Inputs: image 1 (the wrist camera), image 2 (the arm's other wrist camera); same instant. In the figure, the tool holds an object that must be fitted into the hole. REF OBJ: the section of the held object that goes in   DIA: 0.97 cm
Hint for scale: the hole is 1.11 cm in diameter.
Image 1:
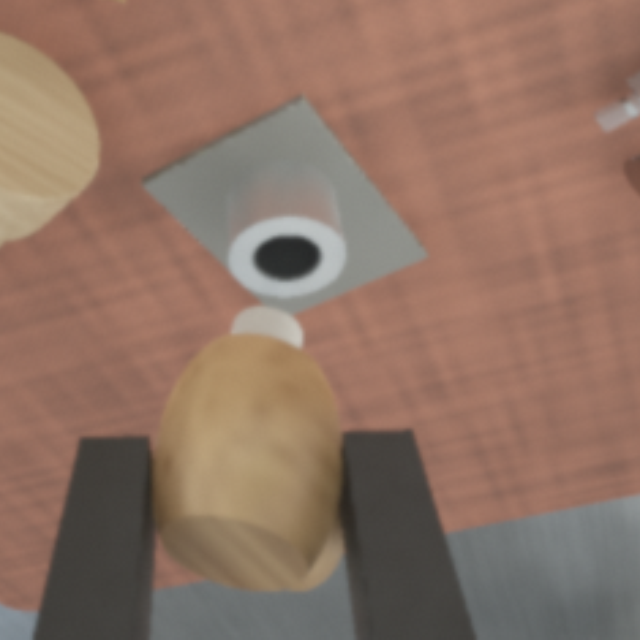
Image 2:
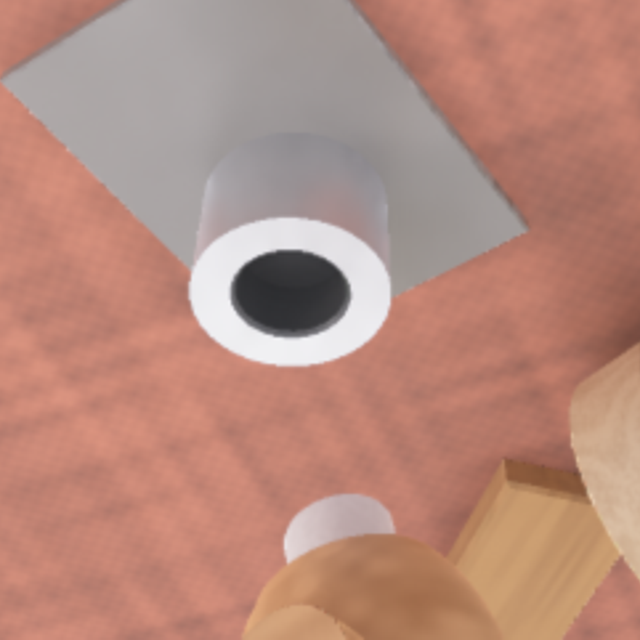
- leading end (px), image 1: (268, 328)
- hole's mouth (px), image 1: (287, 258)
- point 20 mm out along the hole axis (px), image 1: (298, 369)
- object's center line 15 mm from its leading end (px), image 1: (251, 435)
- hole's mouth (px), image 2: (290, 295)
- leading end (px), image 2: (337, 529)
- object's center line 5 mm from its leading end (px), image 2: (348, 580)
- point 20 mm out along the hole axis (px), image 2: (281, 466)
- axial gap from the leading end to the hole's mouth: 20 mm
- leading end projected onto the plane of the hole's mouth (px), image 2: (338, 358)
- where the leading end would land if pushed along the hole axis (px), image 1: (260, 221)
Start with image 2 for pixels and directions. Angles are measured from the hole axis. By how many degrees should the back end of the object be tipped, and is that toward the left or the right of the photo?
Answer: 11°, toward the left.
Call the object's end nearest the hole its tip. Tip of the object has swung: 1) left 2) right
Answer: 1
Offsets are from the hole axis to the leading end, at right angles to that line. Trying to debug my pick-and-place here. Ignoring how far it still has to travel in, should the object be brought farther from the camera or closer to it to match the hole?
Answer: Closer
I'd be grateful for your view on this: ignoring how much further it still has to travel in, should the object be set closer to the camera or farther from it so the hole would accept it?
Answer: closer
